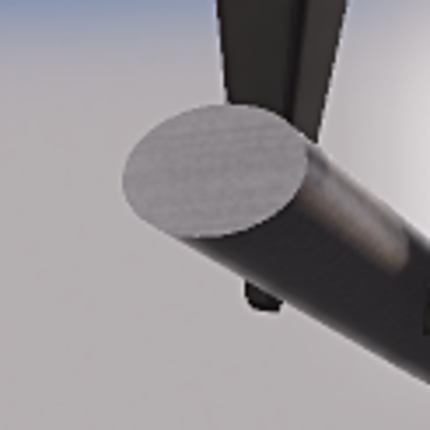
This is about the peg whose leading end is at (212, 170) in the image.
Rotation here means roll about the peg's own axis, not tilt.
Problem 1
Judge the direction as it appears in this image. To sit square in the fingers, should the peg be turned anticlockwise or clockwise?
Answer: Clockwise
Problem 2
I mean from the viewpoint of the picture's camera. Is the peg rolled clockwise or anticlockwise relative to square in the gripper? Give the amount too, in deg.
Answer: 12° anticlockwise
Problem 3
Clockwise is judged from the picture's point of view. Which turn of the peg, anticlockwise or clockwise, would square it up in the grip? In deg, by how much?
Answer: 12° clockwise
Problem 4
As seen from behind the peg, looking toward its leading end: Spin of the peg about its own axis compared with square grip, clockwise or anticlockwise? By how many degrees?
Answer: 12° clockwise
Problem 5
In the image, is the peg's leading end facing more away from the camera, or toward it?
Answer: Toward
